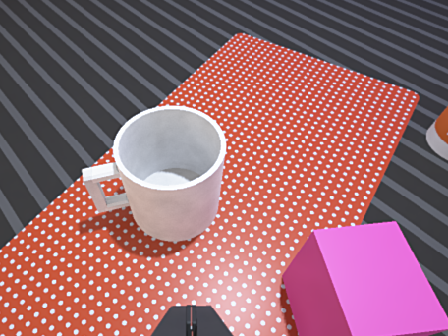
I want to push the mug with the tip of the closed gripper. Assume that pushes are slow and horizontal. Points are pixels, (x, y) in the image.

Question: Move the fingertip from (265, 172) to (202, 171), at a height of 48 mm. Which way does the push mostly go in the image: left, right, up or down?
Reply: left

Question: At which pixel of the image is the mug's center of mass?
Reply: (166, 182)

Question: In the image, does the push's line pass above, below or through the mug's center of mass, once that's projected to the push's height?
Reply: Through it

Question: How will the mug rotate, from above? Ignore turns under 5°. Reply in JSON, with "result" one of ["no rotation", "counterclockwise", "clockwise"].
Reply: {"result": "no rotation"}
